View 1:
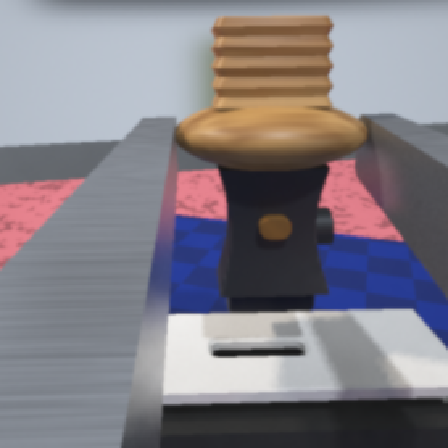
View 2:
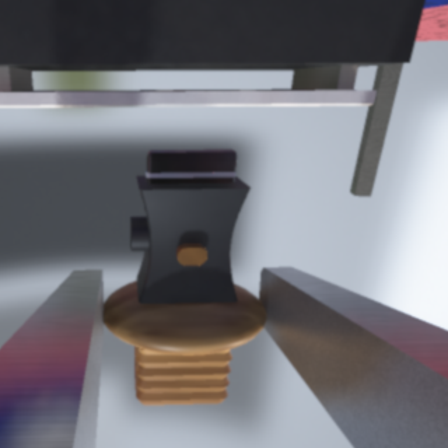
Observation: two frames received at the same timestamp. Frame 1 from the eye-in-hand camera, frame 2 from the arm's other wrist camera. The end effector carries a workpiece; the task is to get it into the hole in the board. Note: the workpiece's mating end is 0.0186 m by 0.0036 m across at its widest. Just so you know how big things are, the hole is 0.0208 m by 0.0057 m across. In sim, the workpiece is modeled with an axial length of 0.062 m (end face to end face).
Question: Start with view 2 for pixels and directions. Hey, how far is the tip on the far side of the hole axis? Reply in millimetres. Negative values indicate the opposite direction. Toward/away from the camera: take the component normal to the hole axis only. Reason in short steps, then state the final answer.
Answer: View 2: tip at (191, 150), hole at (205, 103)
View 1: tip at (269, 308), hole at (258, 346)
Let g be the gap along the axis, d the offset away from view 2's camera, and s the offset to the right in view 2
s ≈ -2.2 mm
In view 2 it looks 9.2 mm out along the axis: 1.0 g - 0.04 d = 9.2
In view 1 it looks 7.4 mm out along the axis: 0.84 g + 0.52 d - 0.18 s = 7.4
Solving: g = 9.1 mm, d = -1.3 mm
Final answer: -1.3
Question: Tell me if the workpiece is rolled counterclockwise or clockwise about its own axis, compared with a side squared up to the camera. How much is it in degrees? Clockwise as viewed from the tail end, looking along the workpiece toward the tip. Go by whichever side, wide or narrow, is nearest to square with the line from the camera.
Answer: clockwise, 10°
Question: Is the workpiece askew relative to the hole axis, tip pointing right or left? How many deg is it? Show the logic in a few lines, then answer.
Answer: Tip at (191, 150)
50 mm back along its center line: (180, 349)
If it were straight, that would be at (180, 349)
The difference has a component of 0.6 px right
At about 3.93 px/mm, that's 0.6 / 3.93 = 0.2 mm
Its tail end leans asin(0.2 / 50) = 0° that way
Final answer: 0°
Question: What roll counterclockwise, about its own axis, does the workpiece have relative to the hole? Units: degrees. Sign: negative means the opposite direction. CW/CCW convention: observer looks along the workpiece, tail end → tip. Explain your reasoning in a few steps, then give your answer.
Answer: Across its tip, its midline runs from (149, 151) to (234, 150)
Matched to the hole, that would run from (149, 151) to (234, 150)
So it's rolled about 0°
Final answer: 0
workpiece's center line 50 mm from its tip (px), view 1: (269, 78)
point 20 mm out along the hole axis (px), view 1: (258, 258)
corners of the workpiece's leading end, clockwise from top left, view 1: (228, 305), (308, 303), (312, 311), (229, 313)
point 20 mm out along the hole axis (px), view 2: (199, 200)
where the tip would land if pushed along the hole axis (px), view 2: (194, 103)
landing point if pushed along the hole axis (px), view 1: (269, 348)
